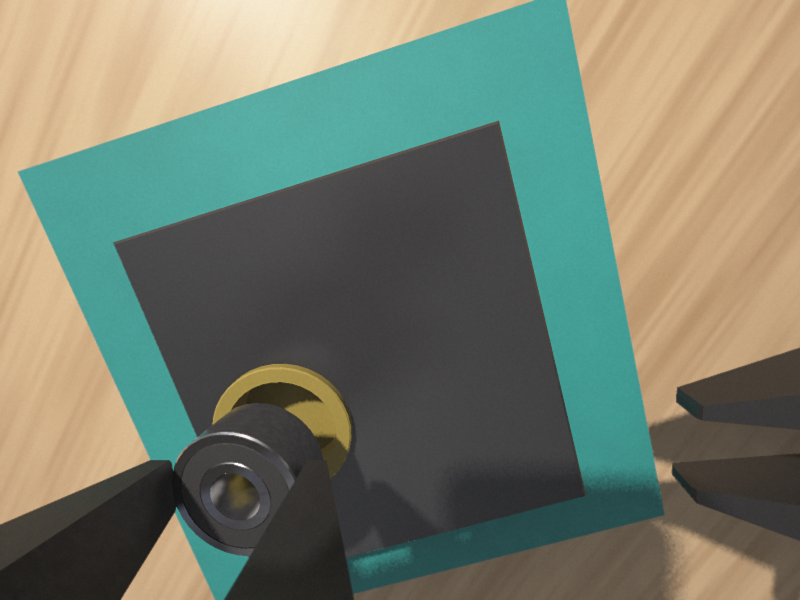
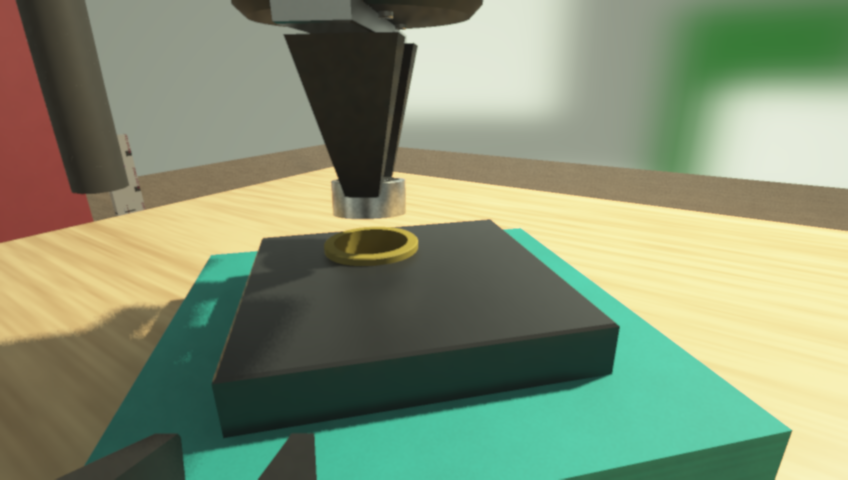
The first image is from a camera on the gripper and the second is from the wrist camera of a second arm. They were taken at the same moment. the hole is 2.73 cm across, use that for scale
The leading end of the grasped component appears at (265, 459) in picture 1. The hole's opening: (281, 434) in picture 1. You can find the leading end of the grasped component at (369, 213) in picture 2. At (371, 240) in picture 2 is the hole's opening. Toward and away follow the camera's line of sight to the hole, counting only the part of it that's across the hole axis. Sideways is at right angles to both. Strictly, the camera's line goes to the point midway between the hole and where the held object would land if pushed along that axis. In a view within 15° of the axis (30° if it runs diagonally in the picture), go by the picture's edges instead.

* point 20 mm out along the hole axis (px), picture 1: (250, 487)
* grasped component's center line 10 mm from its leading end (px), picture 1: (241, 489)
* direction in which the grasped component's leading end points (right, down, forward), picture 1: [0.13, -0.19, 0.97]
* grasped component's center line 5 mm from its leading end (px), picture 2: (369, 199)
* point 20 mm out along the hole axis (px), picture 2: (368, 187)
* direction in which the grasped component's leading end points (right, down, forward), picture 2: [0.01, 0.97, 0.23]
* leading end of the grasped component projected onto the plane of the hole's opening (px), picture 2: (371, 240)
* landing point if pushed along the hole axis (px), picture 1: (280, 434)

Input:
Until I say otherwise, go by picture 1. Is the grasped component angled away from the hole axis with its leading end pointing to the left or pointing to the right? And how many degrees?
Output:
right, 6°

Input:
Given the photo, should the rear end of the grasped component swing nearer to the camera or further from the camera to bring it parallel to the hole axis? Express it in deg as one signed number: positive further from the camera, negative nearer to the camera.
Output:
-4

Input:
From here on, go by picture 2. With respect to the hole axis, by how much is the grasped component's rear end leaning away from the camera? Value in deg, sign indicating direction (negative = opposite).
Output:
8
